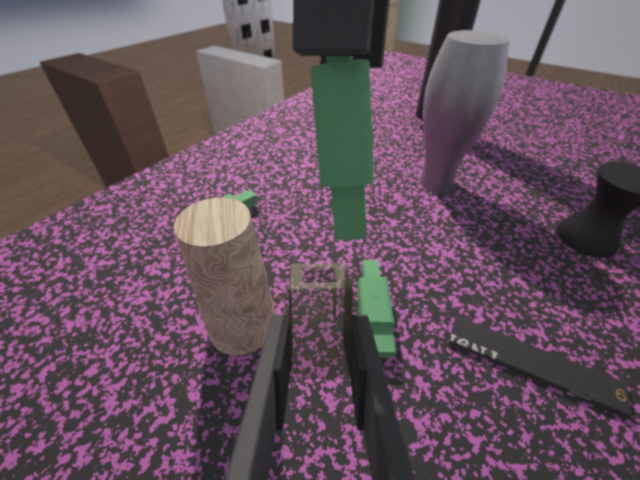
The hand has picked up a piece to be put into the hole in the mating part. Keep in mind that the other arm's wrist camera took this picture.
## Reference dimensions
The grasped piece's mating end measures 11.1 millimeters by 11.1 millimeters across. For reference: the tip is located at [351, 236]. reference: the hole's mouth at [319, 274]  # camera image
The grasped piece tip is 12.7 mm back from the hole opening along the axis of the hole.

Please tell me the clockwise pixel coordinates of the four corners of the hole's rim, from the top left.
[303, 268], [333, 267], [336, 281], [303, 281]
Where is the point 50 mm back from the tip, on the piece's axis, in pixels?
[342, 87]
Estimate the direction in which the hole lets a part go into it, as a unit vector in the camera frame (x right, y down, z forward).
[0.00, 0.94, 0.33]
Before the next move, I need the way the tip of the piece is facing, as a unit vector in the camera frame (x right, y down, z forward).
[0.08, 0.96, 0.26]
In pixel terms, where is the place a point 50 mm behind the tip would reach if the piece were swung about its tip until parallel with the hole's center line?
[357, 84]
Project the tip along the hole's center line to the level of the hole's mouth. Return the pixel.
[350, 268]
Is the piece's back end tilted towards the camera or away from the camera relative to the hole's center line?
Away
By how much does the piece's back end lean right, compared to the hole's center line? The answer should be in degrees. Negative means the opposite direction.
-5
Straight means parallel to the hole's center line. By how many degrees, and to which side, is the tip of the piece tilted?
5° to the right
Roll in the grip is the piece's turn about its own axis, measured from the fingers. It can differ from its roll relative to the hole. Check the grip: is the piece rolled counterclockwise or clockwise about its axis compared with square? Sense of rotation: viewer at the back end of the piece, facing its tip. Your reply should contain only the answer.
Counterclockwise
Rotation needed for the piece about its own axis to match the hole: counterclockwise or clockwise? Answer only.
Counterclockwise
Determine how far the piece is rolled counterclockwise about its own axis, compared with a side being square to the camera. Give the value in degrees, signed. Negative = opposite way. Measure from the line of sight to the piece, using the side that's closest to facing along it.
-5
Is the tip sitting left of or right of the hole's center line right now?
Right
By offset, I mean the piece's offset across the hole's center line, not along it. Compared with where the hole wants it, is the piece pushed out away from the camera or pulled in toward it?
Pushed out
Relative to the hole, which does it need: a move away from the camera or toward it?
toward
